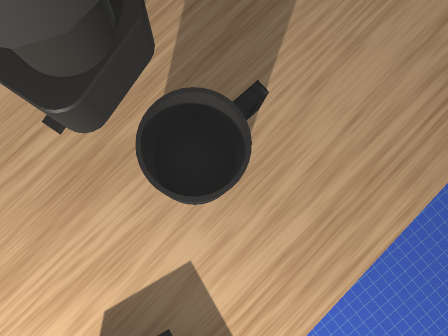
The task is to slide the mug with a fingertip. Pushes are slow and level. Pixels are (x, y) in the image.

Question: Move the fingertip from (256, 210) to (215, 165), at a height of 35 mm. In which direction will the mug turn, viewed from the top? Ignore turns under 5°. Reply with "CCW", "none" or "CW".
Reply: none
